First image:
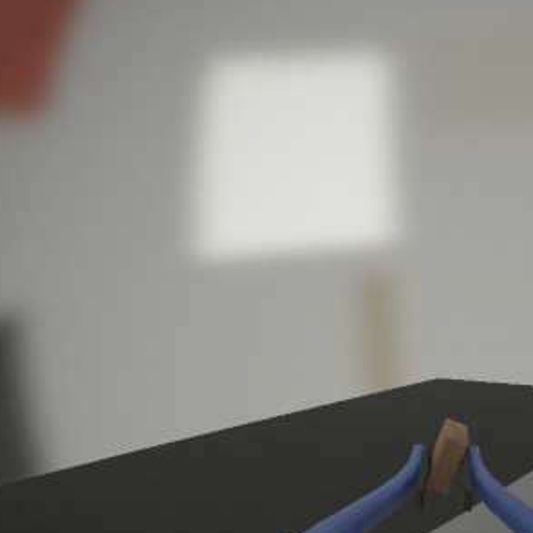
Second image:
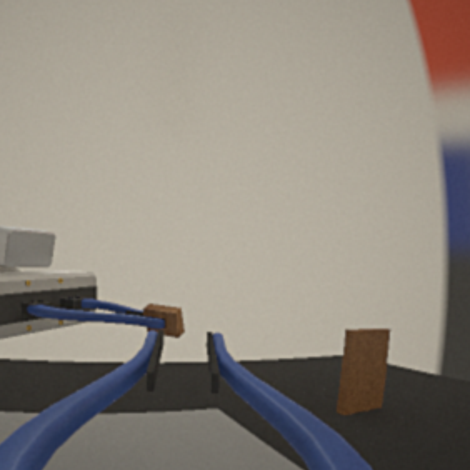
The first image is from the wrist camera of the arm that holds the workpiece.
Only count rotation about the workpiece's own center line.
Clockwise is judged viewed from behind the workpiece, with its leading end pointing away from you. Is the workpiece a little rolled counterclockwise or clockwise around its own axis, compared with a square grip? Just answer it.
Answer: clockwise
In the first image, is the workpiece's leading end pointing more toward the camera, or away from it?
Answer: away
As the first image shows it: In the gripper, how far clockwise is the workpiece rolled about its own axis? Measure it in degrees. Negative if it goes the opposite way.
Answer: 20
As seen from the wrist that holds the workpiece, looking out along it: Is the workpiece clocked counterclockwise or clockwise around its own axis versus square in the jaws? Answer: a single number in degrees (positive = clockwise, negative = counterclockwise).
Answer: 20
